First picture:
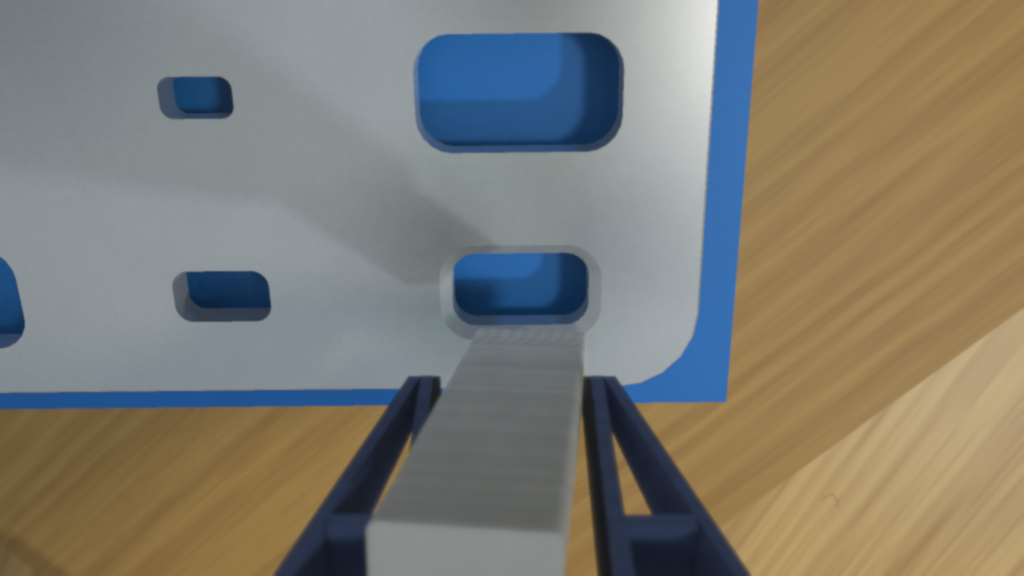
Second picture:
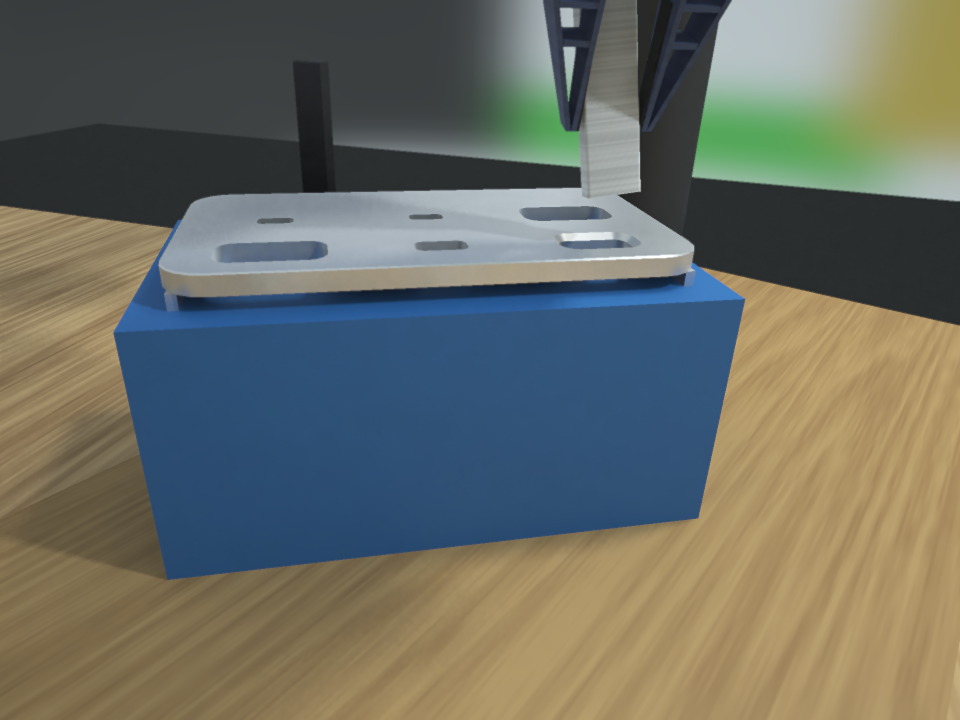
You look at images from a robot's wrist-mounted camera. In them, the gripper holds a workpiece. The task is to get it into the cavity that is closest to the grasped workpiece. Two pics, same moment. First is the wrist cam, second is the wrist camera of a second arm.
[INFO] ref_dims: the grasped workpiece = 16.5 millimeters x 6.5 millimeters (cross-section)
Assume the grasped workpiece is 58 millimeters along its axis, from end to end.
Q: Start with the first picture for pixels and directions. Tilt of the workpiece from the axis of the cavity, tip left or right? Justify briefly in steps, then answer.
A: Tip at [531, 350]
50 mm back along its center line: [479, 515]
If it were straight, that would be at [542, 567]
The difference has a component of 60.7 px left
At about 10.81 px/mm, that's 60.7 / 10.81 = 5.6 mm
Its back end leans asin(5.6 / 50) = 6° that way, so its tip points right
So: Right
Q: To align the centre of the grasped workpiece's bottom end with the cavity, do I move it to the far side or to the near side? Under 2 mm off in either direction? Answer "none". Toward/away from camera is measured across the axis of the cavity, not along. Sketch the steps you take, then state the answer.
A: The first picture: tip at [531, 350], cavity at [520, 293]
The second picture: tip at [611, 193], cavity at [596, 240]
Let g be the gap along the axis, d the offset away from the first picture's camera, and s the offset to the right in the first picture
s ≈ 1.3 mm
In the first picture it looks 8.6 mm out along the axis: 0.34 g + 0.94 d - 0.01 s = 8.6
In the second picture it looks 14.0 mm out along the axis: 0.96 g - 0.26 d + 0.11 s = 14.0
Solving: g = 15.4 mm, d = 3.6 mm
So: Near side
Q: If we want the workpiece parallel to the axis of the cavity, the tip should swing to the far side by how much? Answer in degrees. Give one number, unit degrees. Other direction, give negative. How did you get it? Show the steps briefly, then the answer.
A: Tip at [531, 350]
50 mm back along its center line: [479, 515]
If it were straight, that would be at [542, 567]
The difference has a component of 49.9 px to the near side
At about 9.12 px/mm, that's 49.9 / 9.12 = 5.5 mm
Its back end leans asin(5.5 / 50) = 6° that way, so its tip points to the far side
So: -6
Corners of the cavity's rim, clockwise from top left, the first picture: [450, 257], [590, 255], [588, 328], [452, 330]
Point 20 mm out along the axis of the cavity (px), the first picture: [521, 341]
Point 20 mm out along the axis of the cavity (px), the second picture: [604, 175]
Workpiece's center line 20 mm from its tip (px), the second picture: [608, 123]
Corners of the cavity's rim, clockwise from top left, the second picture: [556, 235], [623, 233], [639, 245], [568, 247]
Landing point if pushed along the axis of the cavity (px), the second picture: [605, 243]
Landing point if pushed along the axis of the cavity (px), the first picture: [529, 313]
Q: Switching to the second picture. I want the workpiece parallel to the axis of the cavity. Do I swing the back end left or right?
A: Right
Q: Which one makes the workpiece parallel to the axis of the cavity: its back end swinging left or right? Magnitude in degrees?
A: Right, 8 degrees
